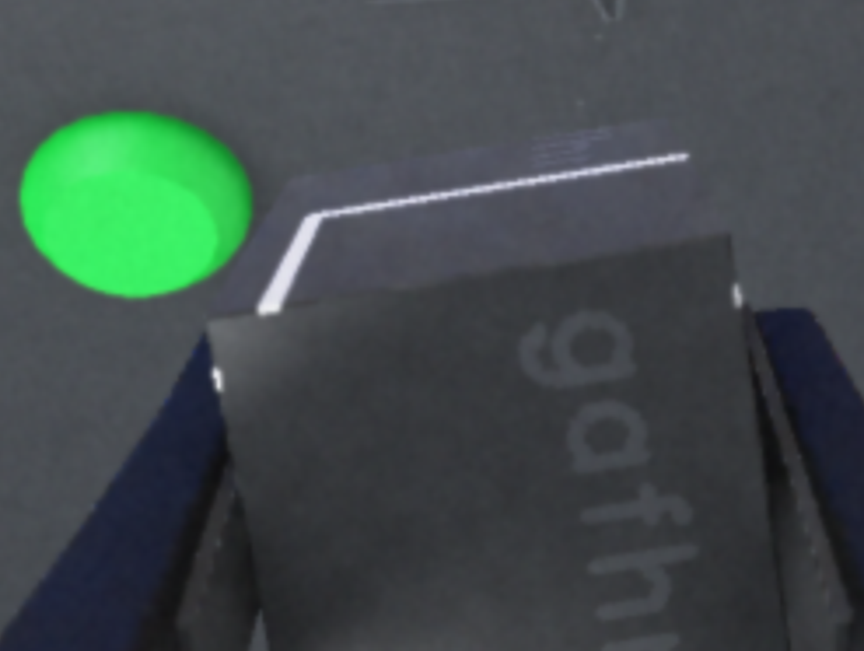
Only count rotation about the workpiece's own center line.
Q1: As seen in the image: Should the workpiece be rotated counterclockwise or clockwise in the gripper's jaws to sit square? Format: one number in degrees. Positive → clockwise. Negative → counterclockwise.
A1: 9
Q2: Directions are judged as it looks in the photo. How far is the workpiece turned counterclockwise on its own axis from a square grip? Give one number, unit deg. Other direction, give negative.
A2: 9
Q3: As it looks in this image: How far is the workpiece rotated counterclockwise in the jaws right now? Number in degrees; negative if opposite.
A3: 9
